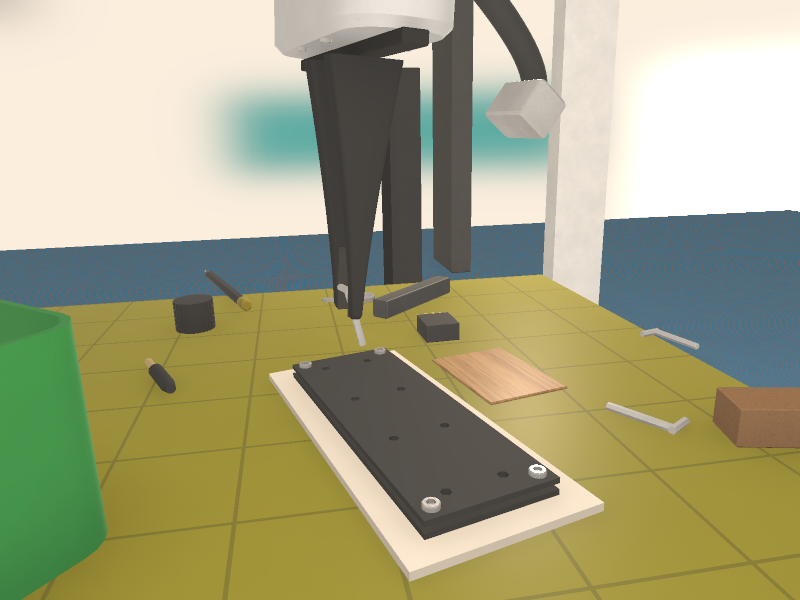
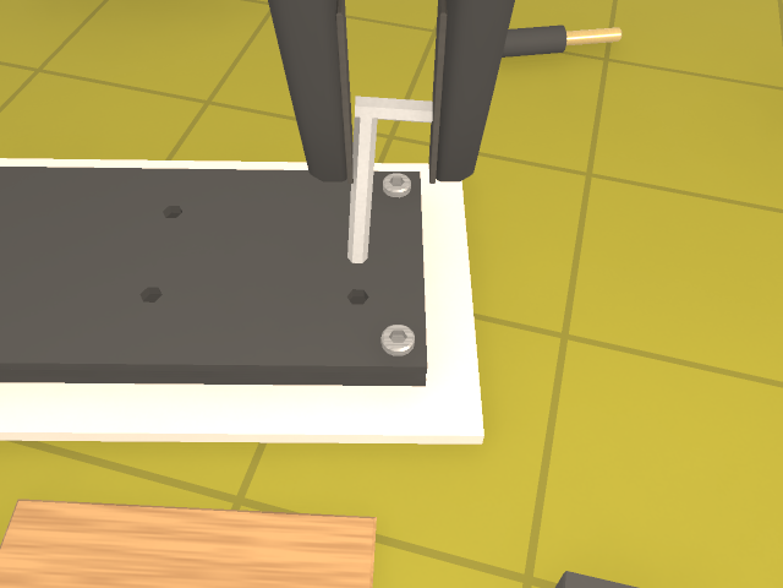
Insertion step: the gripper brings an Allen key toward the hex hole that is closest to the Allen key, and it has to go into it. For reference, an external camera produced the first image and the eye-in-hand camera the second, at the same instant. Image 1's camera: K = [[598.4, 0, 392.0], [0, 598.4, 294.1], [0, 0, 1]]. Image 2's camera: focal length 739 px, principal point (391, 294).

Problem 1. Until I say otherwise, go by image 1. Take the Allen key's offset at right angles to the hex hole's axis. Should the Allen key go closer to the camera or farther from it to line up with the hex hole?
Farther

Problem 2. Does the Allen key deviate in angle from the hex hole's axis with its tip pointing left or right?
Right

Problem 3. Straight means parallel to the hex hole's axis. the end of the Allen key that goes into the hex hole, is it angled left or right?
right

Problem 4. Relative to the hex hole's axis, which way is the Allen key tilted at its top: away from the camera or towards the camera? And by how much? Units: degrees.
Towards, 1°

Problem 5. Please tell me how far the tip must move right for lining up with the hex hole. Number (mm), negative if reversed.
2.0

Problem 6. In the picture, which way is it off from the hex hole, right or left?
left

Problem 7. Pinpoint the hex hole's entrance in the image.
(367, 360)

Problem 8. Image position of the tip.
(362, 345)

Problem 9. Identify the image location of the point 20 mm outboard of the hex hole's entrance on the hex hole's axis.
(365, 325)

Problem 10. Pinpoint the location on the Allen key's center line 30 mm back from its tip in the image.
(348, 292)

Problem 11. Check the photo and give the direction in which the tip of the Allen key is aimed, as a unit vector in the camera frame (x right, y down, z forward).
[0.24, 0.93, 0.29]

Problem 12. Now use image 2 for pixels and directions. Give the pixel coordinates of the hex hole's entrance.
(357, 296)

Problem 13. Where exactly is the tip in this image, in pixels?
(357, 258)

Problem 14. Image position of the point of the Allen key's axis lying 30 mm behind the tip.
(366, 115)

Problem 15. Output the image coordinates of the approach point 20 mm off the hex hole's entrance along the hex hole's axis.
(355, 227)

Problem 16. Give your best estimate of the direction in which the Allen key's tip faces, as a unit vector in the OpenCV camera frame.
[-0.08, 0.77, 0.63]

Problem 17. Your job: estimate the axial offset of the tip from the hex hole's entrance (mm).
9.1 mm

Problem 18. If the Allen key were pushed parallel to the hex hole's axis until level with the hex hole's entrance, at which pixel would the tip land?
(358, 288)

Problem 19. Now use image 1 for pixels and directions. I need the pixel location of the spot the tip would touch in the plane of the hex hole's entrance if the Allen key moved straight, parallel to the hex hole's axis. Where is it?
(363, 361)

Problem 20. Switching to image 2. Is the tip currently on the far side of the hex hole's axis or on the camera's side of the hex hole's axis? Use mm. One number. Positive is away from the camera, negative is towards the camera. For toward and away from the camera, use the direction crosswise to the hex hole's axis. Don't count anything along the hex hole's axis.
2.2

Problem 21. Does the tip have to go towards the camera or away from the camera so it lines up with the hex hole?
Towards
